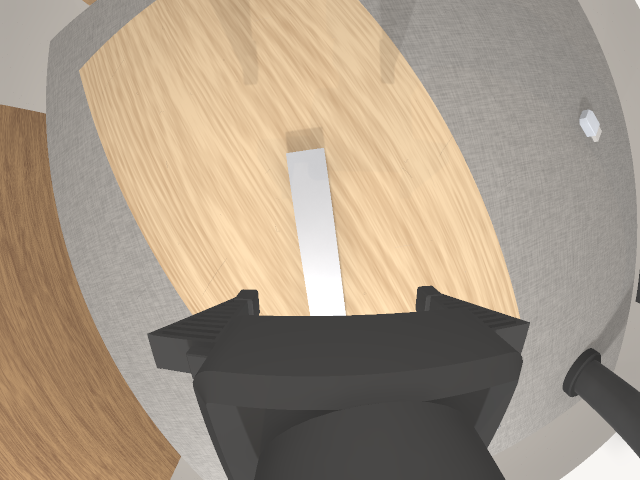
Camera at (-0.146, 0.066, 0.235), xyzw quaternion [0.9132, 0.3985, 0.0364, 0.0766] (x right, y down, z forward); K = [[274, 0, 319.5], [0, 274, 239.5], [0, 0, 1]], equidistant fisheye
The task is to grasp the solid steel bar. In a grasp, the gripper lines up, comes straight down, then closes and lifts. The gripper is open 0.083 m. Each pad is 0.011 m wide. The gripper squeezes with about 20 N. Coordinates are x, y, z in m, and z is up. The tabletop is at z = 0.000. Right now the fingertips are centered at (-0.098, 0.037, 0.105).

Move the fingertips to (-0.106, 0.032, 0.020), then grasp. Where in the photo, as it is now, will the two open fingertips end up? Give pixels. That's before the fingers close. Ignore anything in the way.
(270, 258) and (371, 257)

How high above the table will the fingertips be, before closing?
0.020 m

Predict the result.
The fingers miss it, and close on air.
